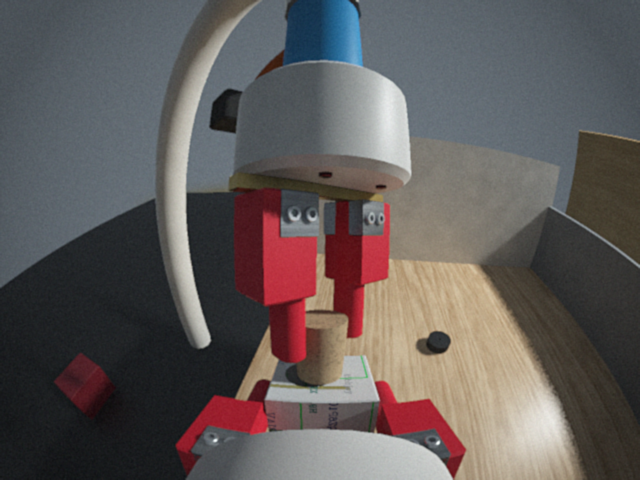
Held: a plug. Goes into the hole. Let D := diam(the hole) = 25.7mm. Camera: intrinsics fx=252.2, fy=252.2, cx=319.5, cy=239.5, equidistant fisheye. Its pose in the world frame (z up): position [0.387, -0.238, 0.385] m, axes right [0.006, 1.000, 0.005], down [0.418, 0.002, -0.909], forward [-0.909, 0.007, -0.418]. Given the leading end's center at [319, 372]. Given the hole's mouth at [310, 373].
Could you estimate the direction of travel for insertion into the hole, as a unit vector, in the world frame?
[0.37, -0.01, -0.93]
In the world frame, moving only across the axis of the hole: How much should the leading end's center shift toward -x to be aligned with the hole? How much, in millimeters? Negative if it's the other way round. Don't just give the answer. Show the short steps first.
Move to the right ≈ -5.1 mm, along [-0.01, 1.00, -0.01]
Move away from the viewer ≈ -0.9 mm, along [-0.93, -0.01, -0.37]
x: -5.1 × -0.01 + -0.9 × -0.93 = 0.9 mm
Final answer: -0.9
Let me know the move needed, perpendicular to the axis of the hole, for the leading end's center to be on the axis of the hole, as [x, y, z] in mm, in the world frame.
[0.9, -5.1, 0.4]
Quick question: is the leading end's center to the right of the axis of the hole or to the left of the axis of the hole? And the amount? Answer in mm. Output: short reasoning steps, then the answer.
Leading end at [319, 372], hole at [310, 373]
Gap along the axis ≈ 0.1 mm
Pushed straight in, it lands at [319, 372]
Its miss has a component of 9.8 px to the right
Scale that way ≈ 1.94 px/mm
Offset = 9.8 / 1.94 = 5.1 mm
Final answer: Right, 5.1 mm
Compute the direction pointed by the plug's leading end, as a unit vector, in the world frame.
[0.37, -0.01, -0.93]
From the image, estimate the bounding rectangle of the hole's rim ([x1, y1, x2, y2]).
[285, 361, 334, 387]
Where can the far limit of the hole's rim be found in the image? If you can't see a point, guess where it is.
[310, 361]
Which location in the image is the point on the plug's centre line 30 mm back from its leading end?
[320, 320]
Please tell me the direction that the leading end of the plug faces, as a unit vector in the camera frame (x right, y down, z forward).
[-0.01, 1.00, 0.05]
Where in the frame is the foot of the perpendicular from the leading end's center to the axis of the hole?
[310, 373]
